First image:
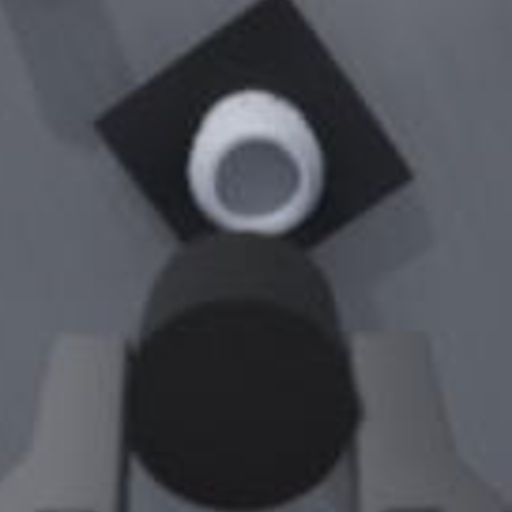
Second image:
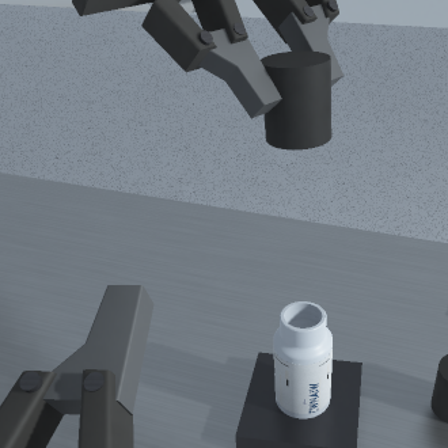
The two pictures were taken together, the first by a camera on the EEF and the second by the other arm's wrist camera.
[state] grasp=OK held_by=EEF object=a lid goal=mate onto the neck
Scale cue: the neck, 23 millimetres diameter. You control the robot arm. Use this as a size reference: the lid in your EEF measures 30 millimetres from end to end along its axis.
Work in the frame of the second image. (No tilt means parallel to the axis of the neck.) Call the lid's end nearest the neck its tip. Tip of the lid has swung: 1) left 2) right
2
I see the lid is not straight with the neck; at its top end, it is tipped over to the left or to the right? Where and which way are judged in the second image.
It is tipped to the left.
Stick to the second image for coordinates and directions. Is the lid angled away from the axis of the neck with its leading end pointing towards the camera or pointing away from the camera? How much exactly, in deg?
Towards, 3°
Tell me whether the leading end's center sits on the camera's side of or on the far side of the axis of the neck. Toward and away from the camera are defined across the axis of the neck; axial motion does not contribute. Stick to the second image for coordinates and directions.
Far side
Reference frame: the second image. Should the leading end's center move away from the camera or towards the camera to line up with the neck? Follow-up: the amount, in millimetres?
Towards, 7 mm
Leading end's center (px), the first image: (241, 321)
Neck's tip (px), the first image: (257, 182)
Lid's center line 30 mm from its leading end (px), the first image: (238, 408)
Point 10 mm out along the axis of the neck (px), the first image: (258, 189)
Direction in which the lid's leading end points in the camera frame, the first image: [0.11, -0.34, 0.94]
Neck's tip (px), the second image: (303, 315)
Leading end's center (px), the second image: (298, 138)
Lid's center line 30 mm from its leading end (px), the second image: (295, 60)
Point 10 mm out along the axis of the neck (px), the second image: (303, 299)
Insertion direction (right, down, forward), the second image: [0.02, 0.80, 0.60]
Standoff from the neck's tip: 88 mm
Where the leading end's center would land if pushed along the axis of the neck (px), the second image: (299, 306)
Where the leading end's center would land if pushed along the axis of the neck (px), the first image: (241, 209)
